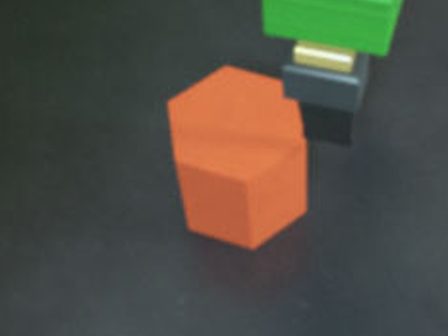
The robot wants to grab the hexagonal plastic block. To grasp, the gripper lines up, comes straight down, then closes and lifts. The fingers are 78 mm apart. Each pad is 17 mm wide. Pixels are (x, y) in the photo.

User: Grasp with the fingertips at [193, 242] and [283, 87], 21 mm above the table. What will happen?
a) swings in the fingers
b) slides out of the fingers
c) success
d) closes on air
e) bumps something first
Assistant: c
